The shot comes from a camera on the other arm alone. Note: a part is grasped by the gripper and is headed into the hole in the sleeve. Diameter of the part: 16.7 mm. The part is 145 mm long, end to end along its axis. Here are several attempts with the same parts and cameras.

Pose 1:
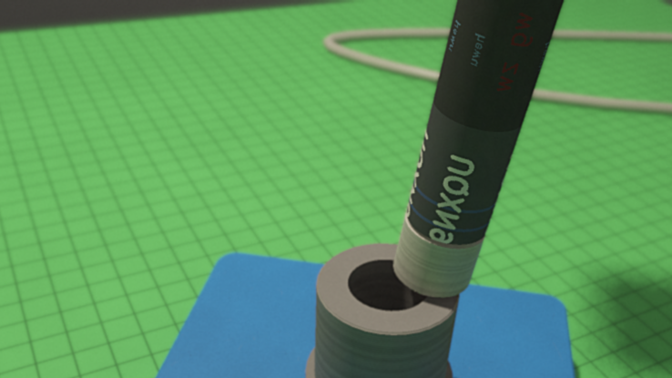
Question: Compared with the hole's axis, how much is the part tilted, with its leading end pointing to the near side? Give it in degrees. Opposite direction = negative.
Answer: -0.7
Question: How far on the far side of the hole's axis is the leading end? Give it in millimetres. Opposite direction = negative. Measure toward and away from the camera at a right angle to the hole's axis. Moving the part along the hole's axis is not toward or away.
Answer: 3.9
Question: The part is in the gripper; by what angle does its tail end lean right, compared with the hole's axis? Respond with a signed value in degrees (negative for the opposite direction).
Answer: 6.1
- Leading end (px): (431,274)

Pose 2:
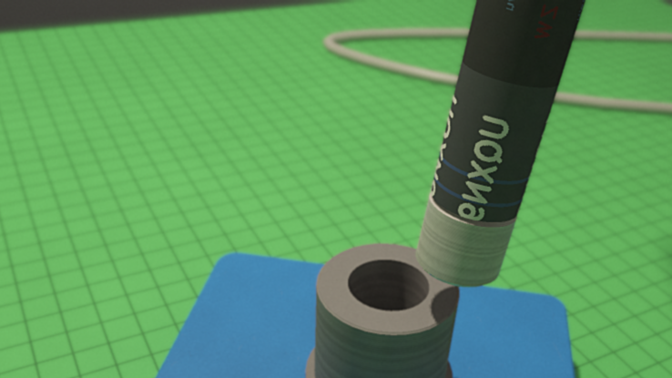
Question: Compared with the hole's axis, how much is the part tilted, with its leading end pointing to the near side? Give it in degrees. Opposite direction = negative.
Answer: 6.5
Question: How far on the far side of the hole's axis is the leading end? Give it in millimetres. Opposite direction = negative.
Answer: -4.4
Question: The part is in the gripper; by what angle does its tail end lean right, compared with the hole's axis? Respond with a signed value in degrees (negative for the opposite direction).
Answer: 5.3
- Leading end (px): (456,266)

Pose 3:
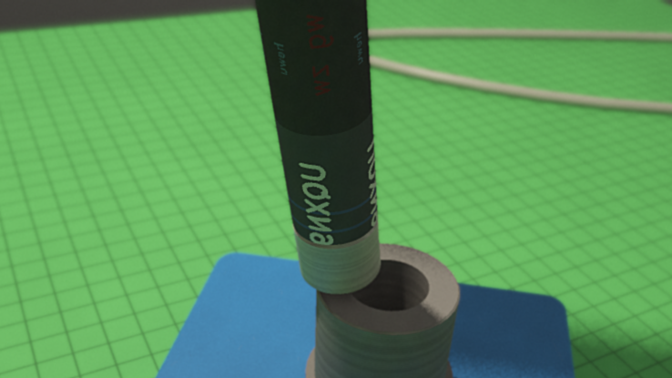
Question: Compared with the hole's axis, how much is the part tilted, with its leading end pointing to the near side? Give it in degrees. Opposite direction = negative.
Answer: -8.6
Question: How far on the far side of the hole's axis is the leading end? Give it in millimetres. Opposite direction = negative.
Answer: 1.4
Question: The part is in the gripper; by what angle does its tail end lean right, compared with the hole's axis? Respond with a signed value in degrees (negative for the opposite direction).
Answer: -5.9
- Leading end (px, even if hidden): (340,267)

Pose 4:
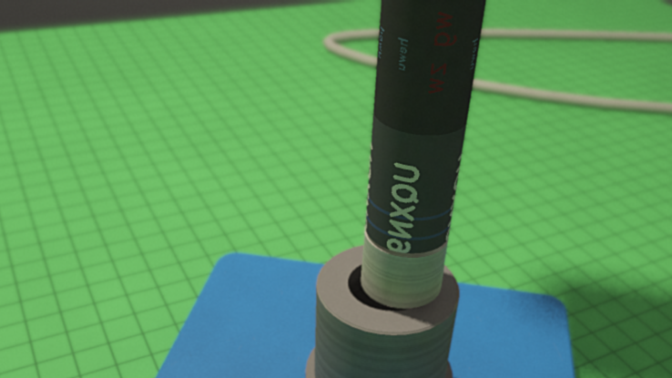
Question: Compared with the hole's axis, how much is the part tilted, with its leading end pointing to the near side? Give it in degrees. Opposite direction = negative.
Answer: 0.0
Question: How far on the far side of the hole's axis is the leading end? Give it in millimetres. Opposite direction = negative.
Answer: -0.2
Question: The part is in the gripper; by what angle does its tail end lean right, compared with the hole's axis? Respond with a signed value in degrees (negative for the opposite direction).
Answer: 0.0
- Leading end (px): (400,285)

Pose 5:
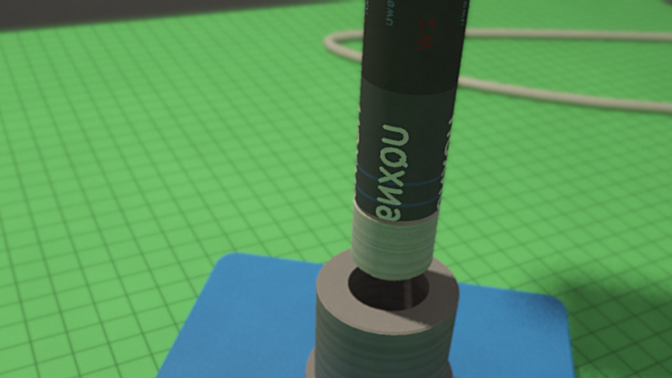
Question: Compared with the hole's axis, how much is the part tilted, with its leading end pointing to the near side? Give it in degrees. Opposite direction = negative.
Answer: 0.0
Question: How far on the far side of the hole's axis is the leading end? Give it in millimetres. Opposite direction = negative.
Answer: 0.0
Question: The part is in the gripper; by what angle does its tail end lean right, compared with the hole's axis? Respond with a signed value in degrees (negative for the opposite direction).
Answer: 0.0
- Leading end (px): (391,257)

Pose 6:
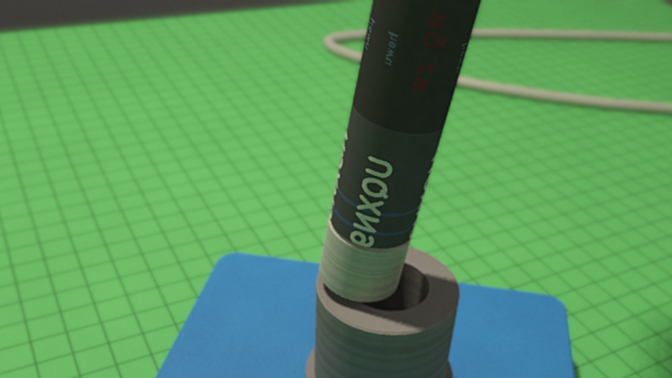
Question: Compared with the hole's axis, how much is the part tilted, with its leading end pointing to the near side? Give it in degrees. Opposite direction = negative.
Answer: -0.9
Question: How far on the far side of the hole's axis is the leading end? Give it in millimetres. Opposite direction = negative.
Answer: -0.2
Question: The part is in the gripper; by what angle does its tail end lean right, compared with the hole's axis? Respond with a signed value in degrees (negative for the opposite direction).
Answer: 7.8
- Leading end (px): (357,277)
